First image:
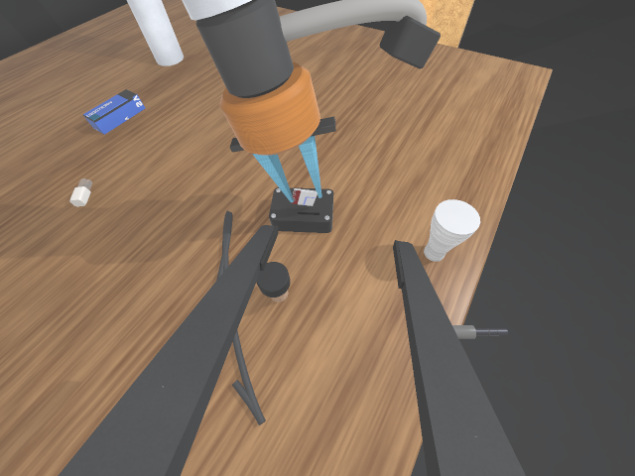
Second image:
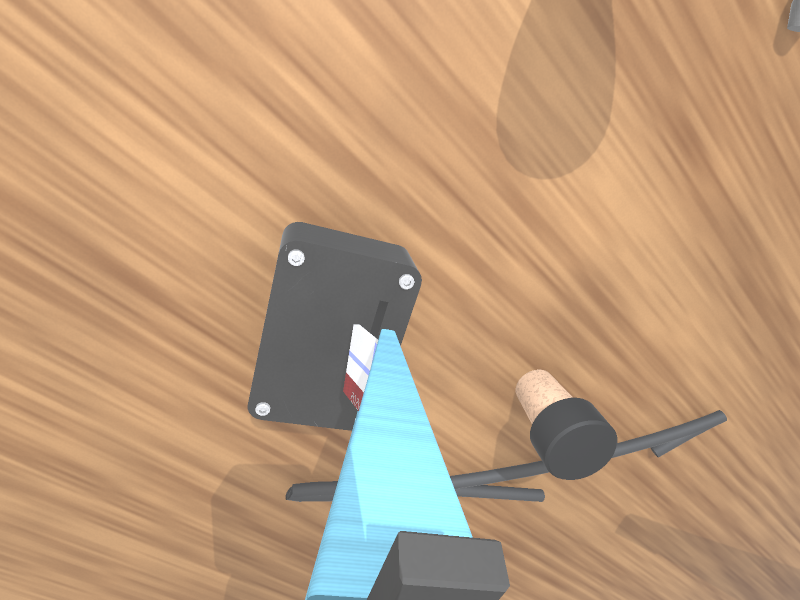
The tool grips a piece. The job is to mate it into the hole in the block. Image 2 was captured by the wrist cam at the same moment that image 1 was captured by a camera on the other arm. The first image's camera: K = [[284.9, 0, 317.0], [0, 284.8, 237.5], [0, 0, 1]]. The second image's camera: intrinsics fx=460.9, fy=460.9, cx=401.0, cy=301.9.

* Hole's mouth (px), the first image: (308, 213)
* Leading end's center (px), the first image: (301, 204)
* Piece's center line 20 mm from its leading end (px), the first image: (304, 195)
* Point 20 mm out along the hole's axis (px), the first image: (307, 202)
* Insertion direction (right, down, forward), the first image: [0.03, 0.53, 0.85]
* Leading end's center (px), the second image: (351, 358)
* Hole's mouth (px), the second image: (374, 332)
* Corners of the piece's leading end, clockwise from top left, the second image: (353, 324), (359, 324), (348, 391), (342, 391)
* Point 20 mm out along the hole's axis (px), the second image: (381, 363)
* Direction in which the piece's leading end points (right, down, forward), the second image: [-0.43, -0.24, 0.87]
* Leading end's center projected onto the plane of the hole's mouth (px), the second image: (349, 347)
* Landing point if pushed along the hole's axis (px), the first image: (302, 208)
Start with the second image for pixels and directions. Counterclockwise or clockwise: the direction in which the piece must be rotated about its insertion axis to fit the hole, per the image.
clockwise
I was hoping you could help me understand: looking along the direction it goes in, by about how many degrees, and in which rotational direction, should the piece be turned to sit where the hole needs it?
3° clockwise
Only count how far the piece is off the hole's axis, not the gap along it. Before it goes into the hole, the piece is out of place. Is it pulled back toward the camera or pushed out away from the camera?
Pushed out
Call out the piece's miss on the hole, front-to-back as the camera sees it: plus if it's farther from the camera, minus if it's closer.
+4 mm
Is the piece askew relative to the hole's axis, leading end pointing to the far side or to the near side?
Far side
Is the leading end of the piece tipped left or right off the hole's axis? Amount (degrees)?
17 deg left
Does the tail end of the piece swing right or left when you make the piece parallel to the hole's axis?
Left
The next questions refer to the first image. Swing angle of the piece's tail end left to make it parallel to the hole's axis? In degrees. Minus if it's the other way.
11
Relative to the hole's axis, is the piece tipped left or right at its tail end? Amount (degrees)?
11 deg right
